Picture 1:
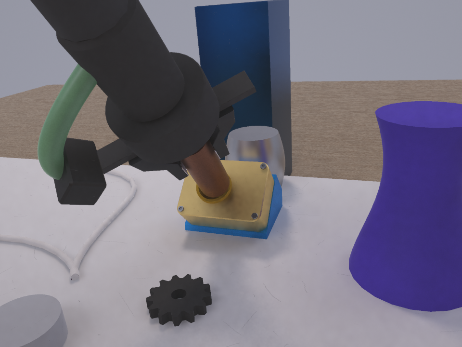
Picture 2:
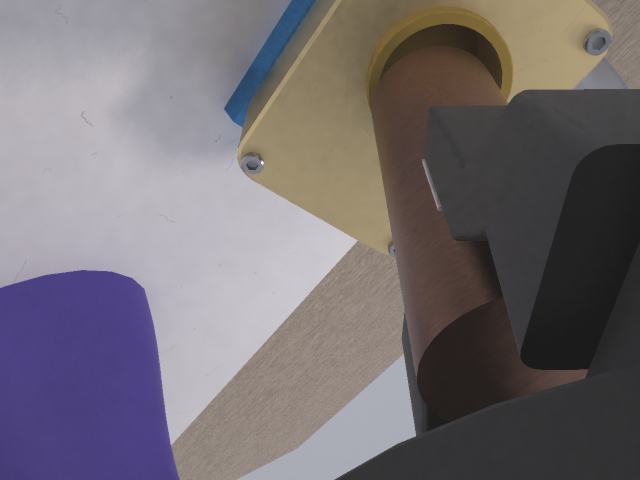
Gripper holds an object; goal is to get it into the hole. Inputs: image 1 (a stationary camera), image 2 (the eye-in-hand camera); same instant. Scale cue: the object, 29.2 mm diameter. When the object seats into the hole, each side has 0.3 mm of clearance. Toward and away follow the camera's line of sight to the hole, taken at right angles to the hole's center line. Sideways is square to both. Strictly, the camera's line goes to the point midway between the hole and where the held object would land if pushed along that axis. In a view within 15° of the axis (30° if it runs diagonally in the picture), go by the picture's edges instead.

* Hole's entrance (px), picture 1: [213, 185]
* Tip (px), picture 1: [214, 183]
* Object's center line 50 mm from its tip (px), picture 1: [199, 157]
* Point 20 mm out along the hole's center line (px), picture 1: [206, 176]
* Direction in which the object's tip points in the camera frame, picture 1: [0.23, 0.46, 0.86]
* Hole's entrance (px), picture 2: [439, 87]
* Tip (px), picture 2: [432, 107]
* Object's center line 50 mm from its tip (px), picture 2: [480, 237]
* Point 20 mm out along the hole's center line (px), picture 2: [456, 121]
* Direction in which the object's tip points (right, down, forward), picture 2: [-0.01, -0.62, 0.78]
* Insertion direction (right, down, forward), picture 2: [-0.01, -0.59, 0.81]
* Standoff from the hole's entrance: 5.3 mm
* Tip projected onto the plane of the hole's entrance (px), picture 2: [429, 98]
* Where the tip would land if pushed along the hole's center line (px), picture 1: [216, 185]
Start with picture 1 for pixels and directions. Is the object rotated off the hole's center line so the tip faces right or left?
Left
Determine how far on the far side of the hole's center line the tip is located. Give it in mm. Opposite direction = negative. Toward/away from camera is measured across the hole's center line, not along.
-2.7
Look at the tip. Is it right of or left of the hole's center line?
Right
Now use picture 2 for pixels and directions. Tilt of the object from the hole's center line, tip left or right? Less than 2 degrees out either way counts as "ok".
ok
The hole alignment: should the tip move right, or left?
Right
